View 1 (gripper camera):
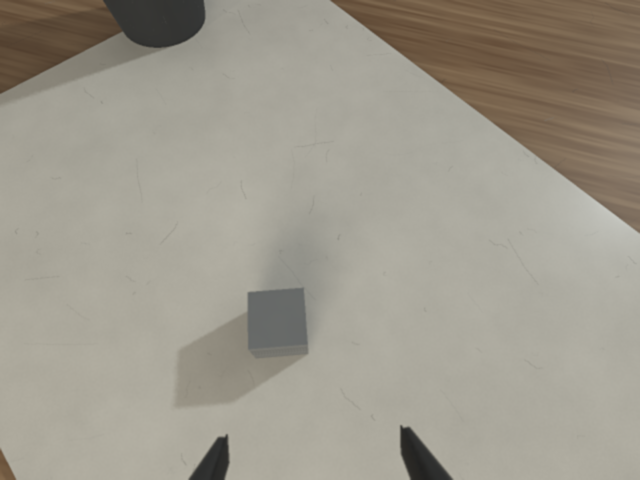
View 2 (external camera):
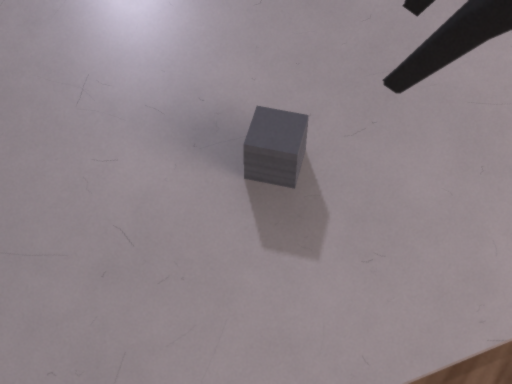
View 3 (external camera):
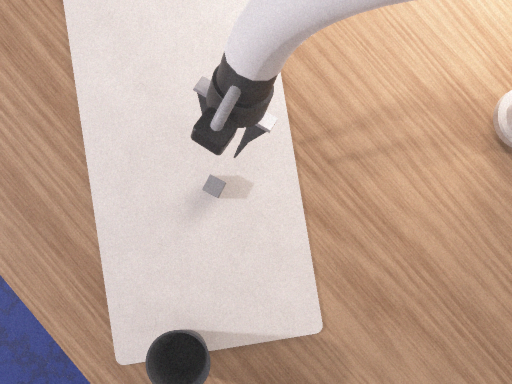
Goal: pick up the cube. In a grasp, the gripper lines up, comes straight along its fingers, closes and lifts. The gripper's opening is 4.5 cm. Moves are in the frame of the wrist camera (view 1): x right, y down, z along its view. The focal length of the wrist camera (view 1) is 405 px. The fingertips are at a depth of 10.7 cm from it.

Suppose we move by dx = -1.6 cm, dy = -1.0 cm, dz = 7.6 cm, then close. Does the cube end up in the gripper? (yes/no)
yes
